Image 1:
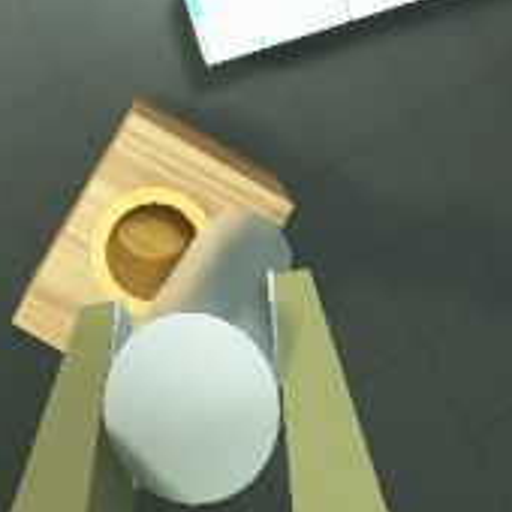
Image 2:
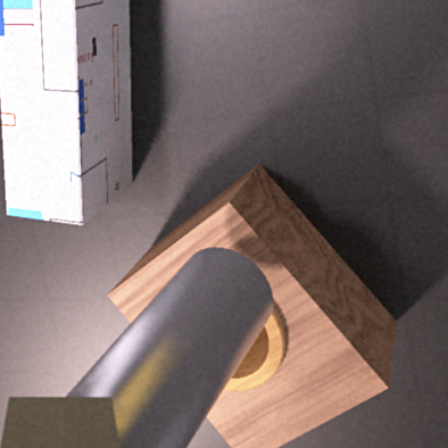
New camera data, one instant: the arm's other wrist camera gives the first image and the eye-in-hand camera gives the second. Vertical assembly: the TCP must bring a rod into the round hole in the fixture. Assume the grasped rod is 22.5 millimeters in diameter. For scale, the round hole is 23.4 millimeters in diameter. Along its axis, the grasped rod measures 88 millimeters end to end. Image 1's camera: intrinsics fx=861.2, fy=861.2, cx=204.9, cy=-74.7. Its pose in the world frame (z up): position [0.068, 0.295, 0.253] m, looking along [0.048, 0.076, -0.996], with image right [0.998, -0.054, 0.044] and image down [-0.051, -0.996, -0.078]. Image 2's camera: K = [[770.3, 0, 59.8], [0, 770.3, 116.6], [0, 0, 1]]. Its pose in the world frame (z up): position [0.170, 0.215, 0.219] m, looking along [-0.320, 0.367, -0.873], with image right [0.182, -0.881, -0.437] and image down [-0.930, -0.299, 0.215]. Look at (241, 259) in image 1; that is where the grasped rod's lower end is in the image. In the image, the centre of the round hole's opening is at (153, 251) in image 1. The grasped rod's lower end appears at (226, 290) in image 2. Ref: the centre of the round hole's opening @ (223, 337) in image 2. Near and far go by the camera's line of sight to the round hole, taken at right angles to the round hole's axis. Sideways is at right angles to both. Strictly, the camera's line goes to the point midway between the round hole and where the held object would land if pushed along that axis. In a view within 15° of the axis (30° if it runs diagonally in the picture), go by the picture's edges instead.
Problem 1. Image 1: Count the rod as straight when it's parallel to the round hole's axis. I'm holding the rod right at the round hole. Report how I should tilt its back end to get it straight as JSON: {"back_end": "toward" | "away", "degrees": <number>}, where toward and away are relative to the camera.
{"back_end": "away", "degrees": 6}

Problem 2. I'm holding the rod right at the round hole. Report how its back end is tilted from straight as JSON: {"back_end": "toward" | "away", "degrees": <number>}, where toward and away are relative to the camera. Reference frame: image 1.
{"back_end": "toward", "degrees": 6}

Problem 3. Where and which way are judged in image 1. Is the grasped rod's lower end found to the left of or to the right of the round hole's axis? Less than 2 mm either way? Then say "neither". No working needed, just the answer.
Right

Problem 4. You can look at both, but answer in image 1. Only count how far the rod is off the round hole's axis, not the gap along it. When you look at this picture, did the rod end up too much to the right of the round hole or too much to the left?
right

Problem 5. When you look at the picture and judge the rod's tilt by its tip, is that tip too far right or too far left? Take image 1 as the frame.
The tip is too far right.

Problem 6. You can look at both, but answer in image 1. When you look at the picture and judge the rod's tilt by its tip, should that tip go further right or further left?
The tip should go further left.

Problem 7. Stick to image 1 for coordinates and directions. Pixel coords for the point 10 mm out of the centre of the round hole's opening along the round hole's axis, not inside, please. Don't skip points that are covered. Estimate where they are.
(152, 264)

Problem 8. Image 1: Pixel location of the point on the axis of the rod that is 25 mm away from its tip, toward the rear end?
(232, 286)

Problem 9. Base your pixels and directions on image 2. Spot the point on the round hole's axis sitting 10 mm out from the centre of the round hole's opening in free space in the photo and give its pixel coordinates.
(212, 355)

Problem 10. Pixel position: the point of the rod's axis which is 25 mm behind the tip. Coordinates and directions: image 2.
(181, 350)

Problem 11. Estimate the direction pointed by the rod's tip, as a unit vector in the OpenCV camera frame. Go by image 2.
[0.54, -0.32, 0.77]

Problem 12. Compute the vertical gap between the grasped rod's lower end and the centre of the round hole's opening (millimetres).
14

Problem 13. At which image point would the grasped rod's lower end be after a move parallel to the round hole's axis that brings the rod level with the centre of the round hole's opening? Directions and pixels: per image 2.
(239, 268)

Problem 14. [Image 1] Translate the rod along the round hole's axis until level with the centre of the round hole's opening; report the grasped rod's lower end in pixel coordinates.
(236, 242)
